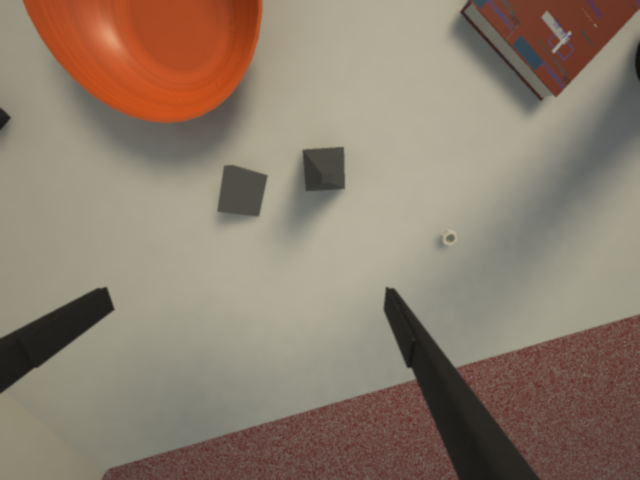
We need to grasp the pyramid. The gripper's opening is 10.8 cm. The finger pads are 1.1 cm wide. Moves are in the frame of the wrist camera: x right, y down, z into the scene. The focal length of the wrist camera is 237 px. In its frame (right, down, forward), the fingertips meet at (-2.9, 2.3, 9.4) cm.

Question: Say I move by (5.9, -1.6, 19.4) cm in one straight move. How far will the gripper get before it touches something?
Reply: All the way
